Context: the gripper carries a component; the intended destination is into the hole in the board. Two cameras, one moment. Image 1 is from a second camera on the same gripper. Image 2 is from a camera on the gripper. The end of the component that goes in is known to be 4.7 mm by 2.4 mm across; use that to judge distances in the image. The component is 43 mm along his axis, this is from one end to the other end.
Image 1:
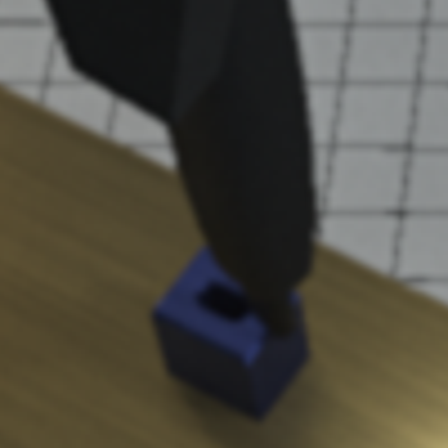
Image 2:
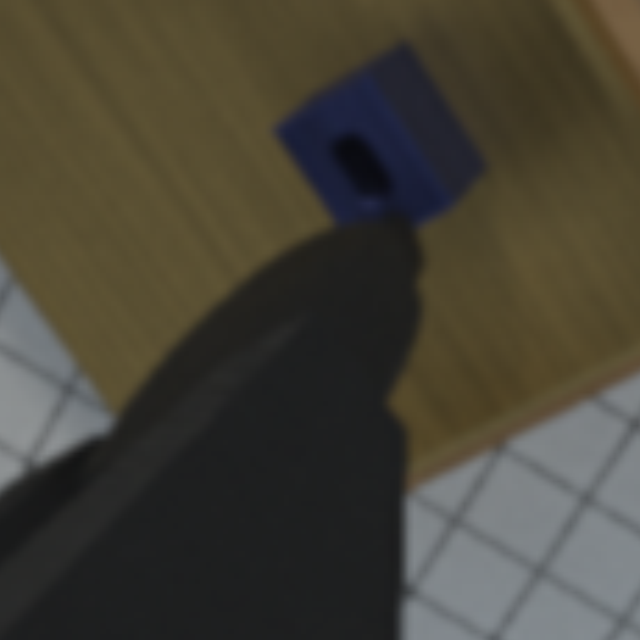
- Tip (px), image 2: [404, 241]

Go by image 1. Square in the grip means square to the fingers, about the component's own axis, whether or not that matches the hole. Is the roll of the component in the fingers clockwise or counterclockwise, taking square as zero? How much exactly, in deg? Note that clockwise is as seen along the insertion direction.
16 degrees clockwise
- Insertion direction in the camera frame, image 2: [0.10, -0.38, 0.92]

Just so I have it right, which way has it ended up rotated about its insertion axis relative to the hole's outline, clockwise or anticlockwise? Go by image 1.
Clockwise

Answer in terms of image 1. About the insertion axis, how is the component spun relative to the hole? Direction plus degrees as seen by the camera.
CW 16°
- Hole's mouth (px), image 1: [224, 301]
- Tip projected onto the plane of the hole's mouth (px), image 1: [276, 327]
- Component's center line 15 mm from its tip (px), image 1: [251, 197]

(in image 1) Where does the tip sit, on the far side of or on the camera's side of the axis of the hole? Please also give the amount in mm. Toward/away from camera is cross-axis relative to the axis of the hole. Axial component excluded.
3.6 mm to the camera's side

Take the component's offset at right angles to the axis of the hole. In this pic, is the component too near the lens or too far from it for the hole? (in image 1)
Too near
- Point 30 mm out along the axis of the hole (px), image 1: [161, 28]
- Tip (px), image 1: [274, 321]
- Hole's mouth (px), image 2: [361, 169]
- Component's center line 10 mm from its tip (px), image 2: [357, 295]
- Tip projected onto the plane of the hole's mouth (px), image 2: [407, 237]

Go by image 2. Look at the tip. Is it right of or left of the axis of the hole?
Right

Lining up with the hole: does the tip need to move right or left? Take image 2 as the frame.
Left
